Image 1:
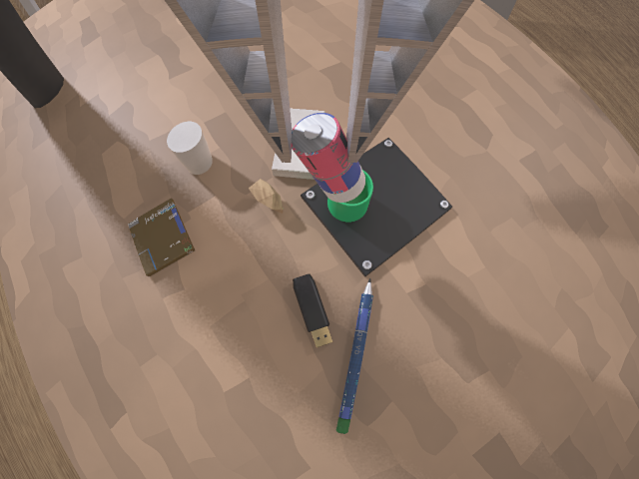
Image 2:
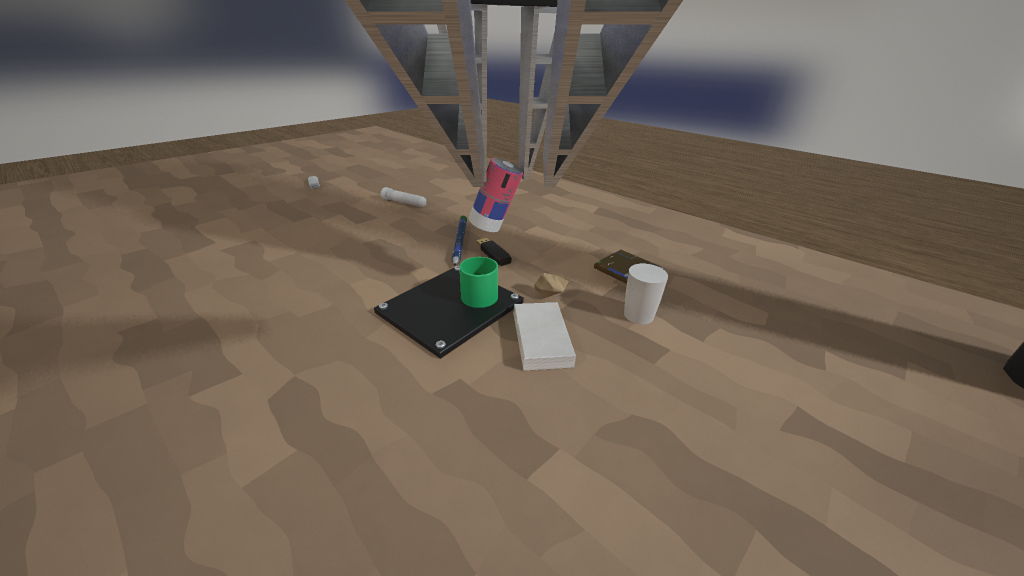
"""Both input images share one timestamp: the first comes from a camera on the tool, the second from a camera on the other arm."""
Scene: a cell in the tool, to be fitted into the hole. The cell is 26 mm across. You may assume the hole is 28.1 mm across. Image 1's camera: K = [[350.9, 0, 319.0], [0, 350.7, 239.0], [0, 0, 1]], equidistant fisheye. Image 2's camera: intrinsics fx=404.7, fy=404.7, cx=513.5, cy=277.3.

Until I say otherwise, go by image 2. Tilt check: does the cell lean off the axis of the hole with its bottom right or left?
Left
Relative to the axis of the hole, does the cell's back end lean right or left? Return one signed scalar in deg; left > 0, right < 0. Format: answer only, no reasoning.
-21
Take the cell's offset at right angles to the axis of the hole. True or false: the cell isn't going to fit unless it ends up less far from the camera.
True
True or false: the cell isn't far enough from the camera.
False
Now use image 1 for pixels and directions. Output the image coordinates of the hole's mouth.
(351, 185)
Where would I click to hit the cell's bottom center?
(344, 183)
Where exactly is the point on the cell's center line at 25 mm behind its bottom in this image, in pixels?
(330, 160)
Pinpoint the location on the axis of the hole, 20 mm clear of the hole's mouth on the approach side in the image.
(353, 171)
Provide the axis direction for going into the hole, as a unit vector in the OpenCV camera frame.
[0.00, 0.31, 0.95]
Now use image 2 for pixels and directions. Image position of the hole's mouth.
(478, 265)
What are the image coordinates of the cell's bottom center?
(484, 223)
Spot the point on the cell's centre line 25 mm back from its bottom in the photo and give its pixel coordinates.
(495, 195)
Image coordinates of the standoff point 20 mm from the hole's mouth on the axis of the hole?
(478, 243)
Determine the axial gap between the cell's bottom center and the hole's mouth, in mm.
30.0
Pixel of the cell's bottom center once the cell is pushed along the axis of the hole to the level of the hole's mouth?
(484, 256)
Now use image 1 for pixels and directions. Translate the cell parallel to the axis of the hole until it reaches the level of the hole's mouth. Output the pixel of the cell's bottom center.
(341, 203)
